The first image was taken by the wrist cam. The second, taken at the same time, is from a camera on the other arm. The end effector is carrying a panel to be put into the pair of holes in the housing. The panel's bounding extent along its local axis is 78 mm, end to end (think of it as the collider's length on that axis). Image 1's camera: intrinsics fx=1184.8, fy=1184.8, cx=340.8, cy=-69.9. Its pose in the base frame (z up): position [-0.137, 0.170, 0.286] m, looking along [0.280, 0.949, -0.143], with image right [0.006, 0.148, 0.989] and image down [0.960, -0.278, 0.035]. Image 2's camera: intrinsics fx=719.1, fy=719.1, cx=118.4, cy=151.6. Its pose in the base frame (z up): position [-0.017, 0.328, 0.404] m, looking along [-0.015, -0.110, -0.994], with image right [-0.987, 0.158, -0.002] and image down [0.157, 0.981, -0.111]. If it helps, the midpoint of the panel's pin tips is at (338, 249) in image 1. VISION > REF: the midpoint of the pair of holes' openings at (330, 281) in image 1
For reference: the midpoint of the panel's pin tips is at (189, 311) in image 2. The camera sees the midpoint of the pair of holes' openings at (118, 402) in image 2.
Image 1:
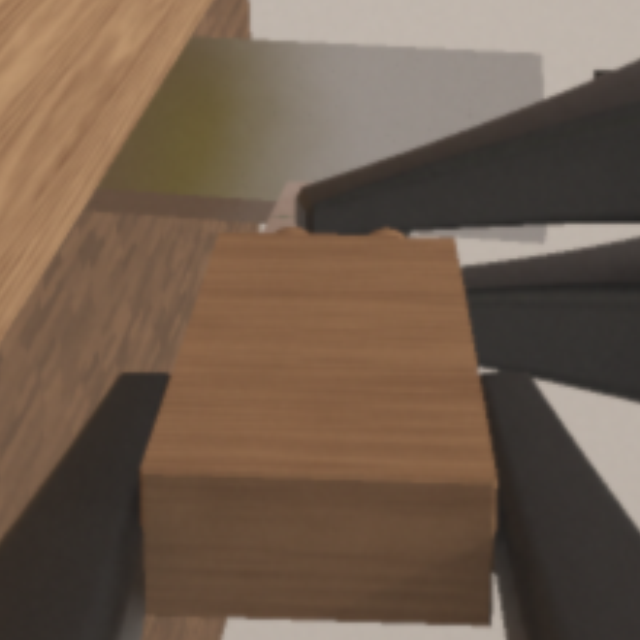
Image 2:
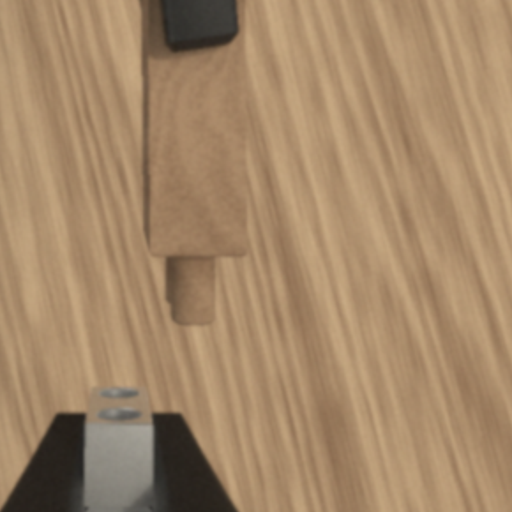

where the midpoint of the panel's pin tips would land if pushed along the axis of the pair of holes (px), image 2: (189, 407)

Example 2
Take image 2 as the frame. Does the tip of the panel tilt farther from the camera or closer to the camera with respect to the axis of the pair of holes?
farther
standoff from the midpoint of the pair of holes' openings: 18.7 mm

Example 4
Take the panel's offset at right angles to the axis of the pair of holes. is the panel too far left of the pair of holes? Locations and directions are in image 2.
no

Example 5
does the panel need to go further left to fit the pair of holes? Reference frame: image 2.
yes
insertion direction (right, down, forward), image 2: [0.00, 1.00, -0.08]
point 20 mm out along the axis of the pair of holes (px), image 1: (314, 329)
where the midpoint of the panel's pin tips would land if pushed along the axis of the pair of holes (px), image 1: (350, 210)
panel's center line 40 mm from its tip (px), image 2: (187, 110)
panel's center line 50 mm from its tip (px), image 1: (327, 406)

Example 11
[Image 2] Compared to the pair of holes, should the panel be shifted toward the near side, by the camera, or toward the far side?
Toward the far side, 3.1 mm.

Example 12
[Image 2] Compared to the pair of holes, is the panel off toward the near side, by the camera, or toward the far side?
Toward the near side, 3.1 mm.
